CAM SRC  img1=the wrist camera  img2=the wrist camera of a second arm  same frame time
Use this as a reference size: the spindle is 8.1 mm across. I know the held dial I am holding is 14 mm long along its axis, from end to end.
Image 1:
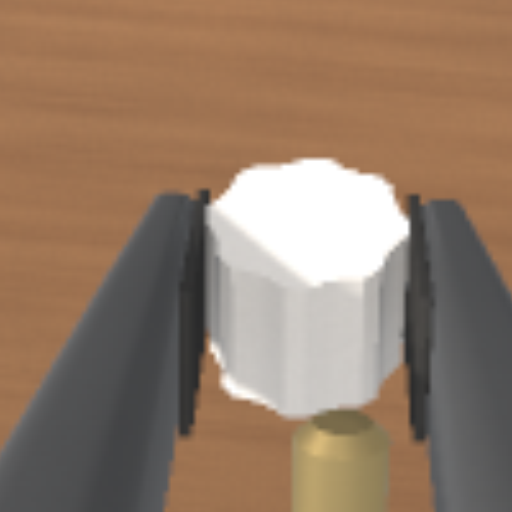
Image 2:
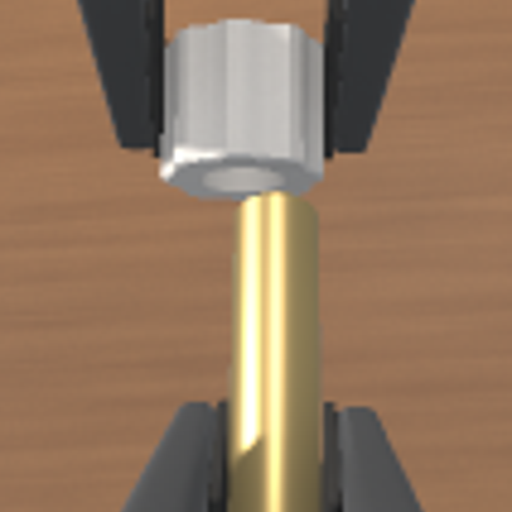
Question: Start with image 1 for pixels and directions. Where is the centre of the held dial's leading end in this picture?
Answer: (305, 351)

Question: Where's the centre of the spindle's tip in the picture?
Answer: (342, 421)

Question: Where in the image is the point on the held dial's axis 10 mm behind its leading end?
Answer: (306, 260)

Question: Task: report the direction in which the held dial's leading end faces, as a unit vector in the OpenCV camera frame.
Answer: [0.03, 0.77, 0.63]

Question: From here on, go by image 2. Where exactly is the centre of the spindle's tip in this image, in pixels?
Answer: (276, 206)

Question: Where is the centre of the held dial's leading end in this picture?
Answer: (243, 180)

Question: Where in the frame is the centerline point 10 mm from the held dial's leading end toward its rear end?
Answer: (243, 86)

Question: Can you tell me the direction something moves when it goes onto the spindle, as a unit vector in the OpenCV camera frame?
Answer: [-0.04, 0.87, -0.49]

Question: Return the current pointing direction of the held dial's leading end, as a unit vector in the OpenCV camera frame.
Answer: [-0.01, 0.99, -0.16]

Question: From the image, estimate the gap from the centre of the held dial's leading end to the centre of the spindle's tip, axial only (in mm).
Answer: 5.1

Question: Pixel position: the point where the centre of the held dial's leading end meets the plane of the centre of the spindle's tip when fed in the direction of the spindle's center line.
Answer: (242, 221)

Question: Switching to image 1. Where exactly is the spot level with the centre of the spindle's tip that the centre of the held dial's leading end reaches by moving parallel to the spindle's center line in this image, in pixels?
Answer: (304, 407)

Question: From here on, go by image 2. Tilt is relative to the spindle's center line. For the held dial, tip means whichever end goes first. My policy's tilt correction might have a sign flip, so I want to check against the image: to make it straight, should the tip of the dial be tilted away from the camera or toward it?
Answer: The tip should be tilted toward the camera.

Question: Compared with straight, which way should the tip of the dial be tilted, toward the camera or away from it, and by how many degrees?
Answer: Toward the camera, 20°

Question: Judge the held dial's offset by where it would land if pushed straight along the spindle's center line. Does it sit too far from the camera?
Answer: Yes.

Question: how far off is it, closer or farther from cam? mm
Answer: farther, 2.7 mm

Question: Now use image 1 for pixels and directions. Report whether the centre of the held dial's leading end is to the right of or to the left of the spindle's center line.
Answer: Left
